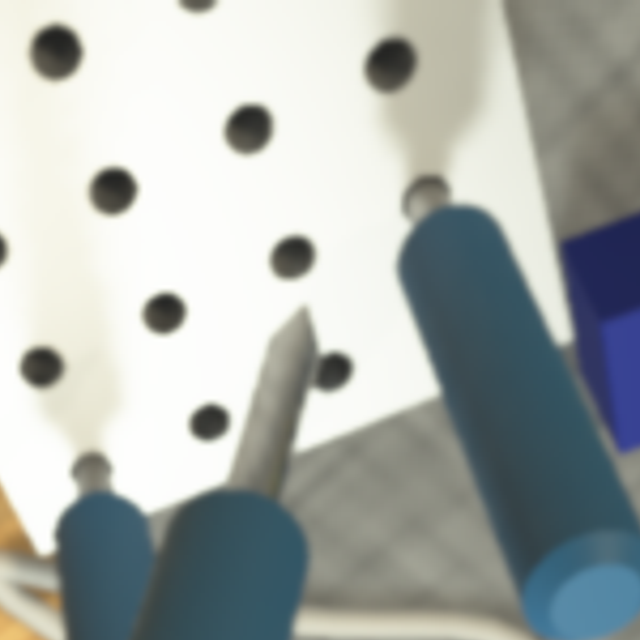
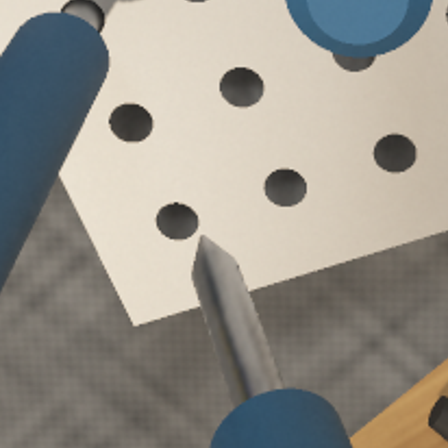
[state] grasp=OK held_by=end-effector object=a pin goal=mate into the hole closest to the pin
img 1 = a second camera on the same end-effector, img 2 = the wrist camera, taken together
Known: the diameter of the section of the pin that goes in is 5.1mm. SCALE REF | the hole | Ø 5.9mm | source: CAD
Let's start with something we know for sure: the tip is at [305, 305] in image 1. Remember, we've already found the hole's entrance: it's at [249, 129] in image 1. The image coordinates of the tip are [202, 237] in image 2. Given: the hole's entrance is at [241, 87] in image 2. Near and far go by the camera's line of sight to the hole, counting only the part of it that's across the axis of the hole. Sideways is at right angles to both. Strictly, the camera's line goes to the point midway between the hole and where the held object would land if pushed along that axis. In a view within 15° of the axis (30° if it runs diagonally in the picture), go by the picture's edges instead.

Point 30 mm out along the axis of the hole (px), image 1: [293, 272]
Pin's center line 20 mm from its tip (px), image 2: [237, 336]
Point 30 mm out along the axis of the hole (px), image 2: [210, 196]
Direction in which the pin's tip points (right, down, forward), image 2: [-0.32, -0.36, 0.88]
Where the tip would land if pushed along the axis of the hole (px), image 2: [243, 93]
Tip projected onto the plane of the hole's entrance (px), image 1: [247, 120]
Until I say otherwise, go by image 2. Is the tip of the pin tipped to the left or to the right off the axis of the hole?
Left
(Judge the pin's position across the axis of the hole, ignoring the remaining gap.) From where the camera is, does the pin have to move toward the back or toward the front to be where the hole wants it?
front
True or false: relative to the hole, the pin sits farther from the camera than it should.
True
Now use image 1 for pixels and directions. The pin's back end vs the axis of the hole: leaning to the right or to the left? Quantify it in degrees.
17 degrees left
